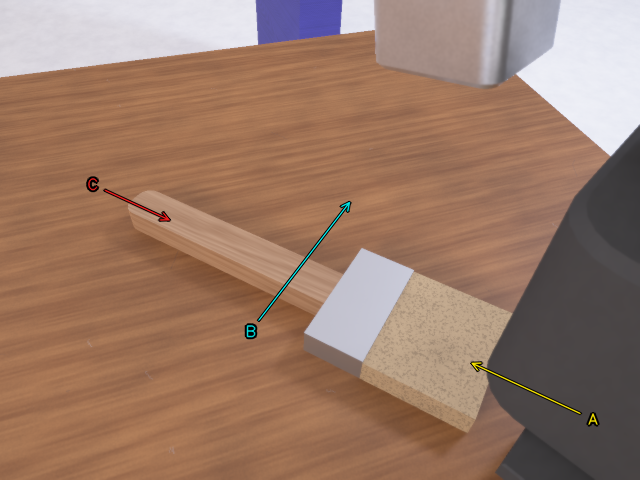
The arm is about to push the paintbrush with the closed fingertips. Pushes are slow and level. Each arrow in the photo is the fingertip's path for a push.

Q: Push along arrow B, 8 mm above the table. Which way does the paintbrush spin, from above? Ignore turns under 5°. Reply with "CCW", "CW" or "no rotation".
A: CW
